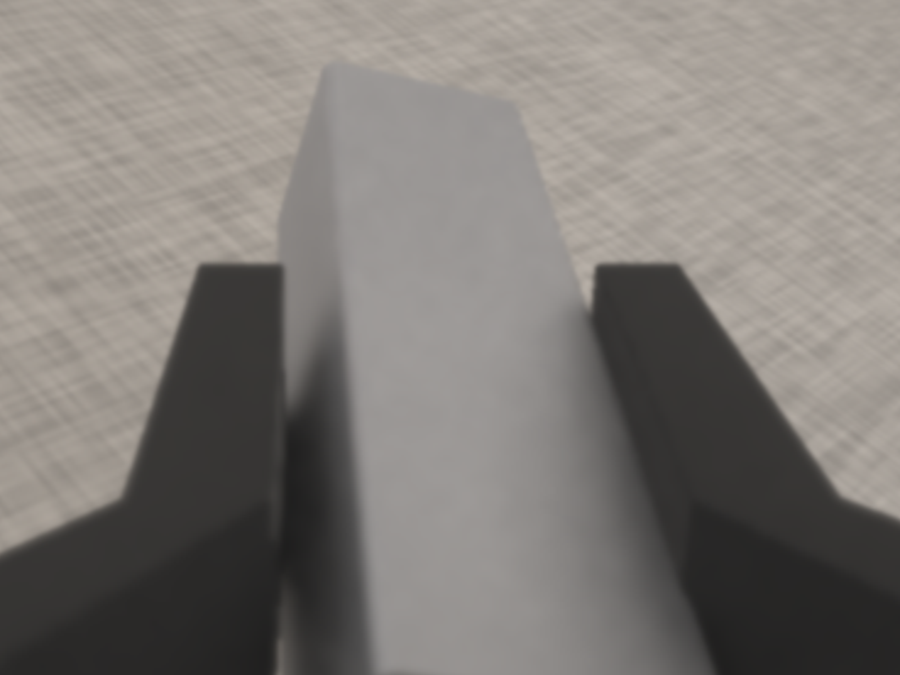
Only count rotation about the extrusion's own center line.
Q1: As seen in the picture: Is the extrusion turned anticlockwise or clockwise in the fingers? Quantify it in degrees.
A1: clockwise, 15 degrees
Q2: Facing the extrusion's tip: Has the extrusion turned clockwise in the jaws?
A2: no
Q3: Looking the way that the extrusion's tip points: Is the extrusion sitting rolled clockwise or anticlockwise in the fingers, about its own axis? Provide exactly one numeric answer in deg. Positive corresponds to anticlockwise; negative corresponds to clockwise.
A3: -15
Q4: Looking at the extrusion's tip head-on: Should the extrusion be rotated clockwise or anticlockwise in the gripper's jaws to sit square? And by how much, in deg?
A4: clockwise, 15 degrees
